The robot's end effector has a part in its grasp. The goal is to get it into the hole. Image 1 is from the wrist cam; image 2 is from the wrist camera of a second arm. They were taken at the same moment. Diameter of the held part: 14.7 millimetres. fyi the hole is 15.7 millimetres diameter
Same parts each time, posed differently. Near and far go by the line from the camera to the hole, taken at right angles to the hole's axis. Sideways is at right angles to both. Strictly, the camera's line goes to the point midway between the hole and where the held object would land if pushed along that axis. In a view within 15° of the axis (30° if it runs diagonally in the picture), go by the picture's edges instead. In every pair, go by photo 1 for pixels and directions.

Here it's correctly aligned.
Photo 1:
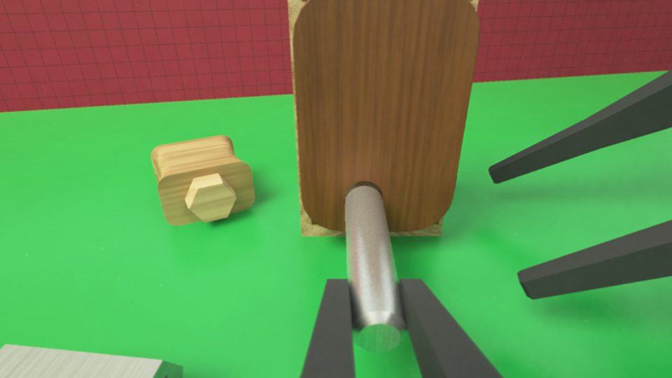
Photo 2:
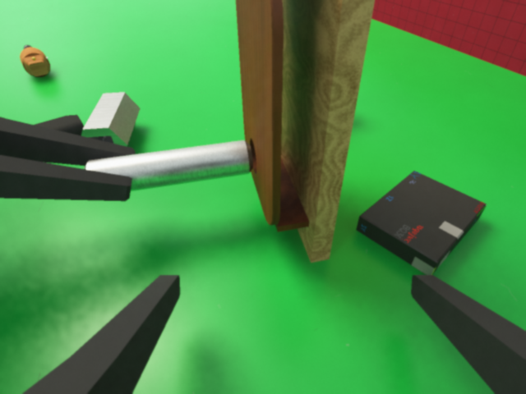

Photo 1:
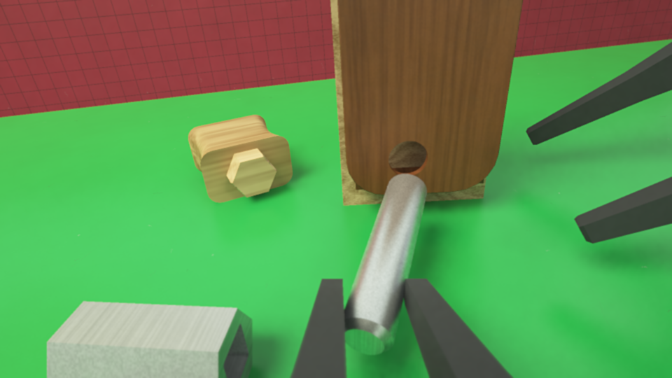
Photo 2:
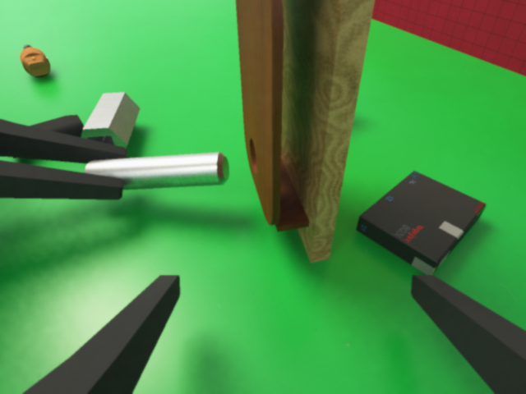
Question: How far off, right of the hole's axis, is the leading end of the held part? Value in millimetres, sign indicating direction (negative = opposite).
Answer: -3.5
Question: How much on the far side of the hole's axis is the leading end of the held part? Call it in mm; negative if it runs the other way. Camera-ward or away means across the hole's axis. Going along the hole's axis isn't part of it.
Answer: +4.9
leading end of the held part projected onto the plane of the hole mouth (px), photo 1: [403, 172]
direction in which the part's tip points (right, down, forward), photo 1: [0.31, -0.60, 0.74]
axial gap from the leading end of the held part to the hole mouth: 12.2 mm

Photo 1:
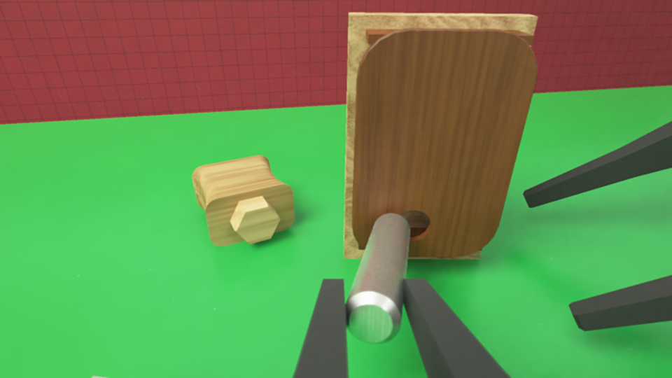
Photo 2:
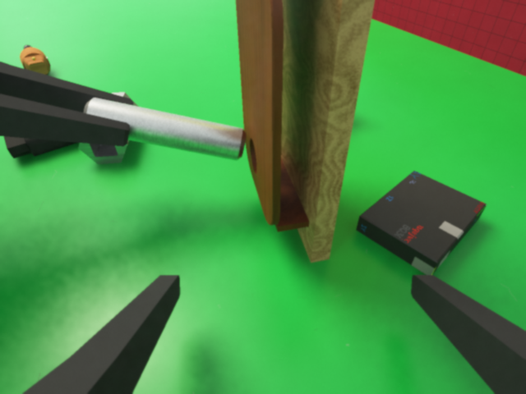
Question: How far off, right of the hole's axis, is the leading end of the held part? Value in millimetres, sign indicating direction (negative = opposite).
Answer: -8.1
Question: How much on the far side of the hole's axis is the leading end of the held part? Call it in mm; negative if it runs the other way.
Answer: -2.9
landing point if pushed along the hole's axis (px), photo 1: [391, 225]
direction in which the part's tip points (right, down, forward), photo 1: [0.21, -0.25, 0.94]
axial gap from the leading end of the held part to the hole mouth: 2.6 mm

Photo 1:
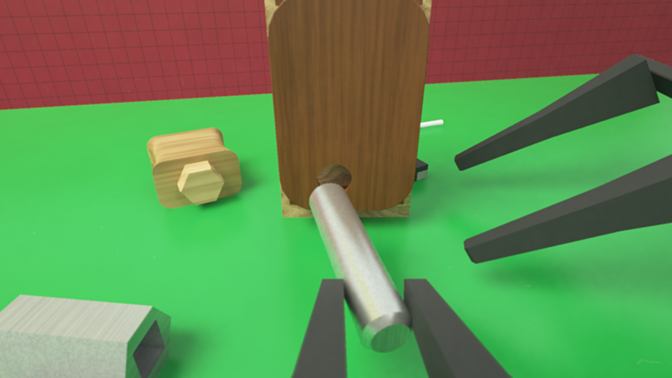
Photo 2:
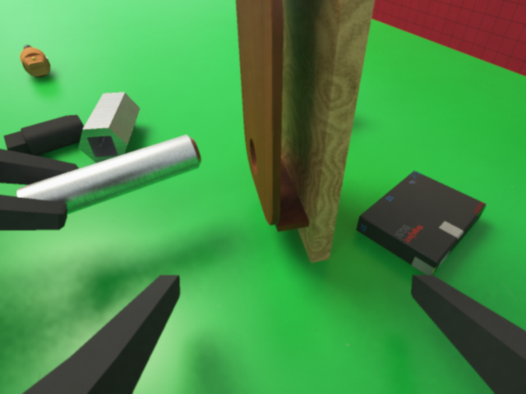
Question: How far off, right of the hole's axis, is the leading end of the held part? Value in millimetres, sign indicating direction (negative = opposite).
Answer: -3.1
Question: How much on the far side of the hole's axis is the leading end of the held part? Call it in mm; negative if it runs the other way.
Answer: -4.9
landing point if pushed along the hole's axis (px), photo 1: [327, 170]
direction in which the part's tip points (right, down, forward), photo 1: [-0.26, -0.52, 0.82]
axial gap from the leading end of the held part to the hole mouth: 23.5 mm
